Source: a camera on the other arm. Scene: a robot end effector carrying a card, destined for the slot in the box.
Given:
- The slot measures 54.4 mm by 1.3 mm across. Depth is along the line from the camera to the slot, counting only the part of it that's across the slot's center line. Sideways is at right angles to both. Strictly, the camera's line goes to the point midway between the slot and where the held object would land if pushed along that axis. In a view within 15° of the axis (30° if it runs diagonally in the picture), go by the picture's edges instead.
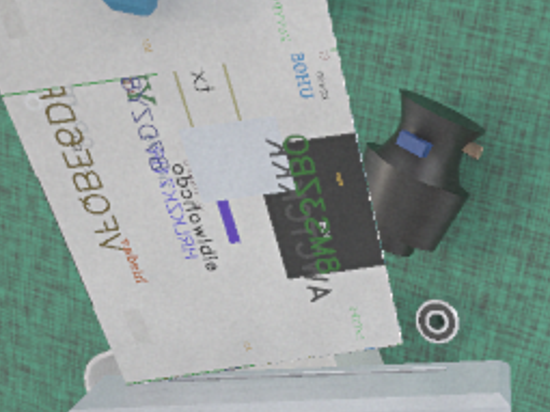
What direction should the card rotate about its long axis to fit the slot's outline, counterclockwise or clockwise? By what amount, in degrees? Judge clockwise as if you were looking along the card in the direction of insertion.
3° clockwise
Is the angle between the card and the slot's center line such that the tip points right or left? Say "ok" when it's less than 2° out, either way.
right
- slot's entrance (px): (307, 374)
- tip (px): (266, 364)
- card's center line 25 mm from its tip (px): (227, 244)
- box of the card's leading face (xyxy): [134, 343, 396, 384]
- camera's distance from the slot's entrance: 15.1 cm
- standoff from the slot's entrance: 2.6 mm
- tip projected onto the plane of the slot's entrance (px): (268, 375)
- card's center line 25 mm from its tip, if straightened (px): (241, 242)
